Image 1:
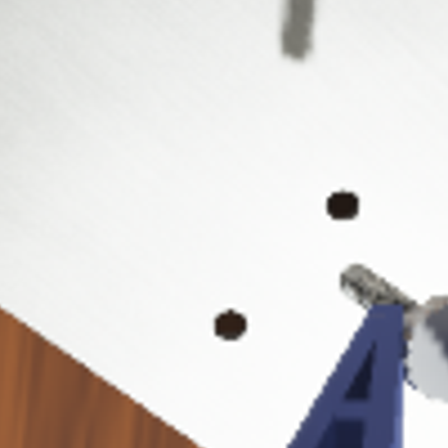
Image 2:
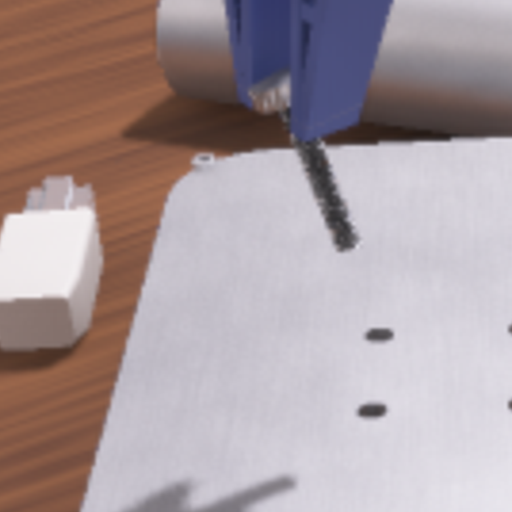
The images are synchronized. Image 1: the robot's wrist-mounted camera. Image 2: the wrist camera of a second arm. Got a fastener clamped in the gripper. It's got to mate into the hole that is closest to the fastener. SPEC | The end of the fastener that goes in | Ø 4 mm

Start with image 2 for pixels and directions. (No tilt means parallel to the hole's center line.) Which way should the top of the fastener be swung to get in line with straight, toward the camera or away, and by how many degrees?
Toward the camera, 9°

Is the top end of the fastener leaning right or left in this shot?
Left.

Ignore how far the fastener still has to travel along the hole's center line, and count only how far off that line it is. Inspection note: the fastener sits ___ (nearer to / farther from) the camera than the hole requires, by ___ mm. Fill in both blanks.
Nearer to, 1.8 mm

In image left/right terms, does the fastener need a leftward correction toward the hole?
No

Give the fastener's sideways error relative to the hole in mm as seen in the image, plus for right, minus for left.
-1.1 mm
